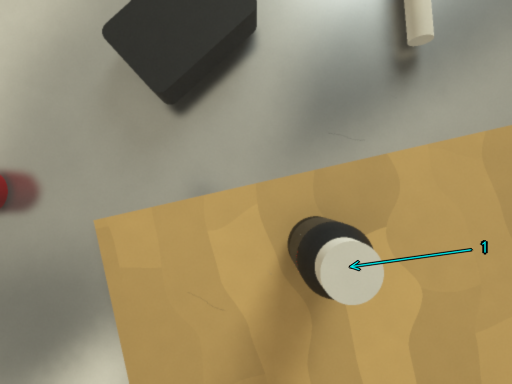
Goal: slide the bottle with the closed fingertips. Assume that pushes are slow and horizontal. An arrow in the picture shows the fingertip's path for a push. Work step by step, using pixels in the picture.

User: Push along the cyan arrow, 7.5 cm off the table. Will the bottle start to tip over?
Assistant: Center of mass: [327, 253]
Path: [471, 249] to [350, 266]
The push is 7.5 cm up, and the edge of the base is 2.0 cm past the center of mass.
Tipping takes table friction over about 0.3, and most tables have more.
Answer: Yes
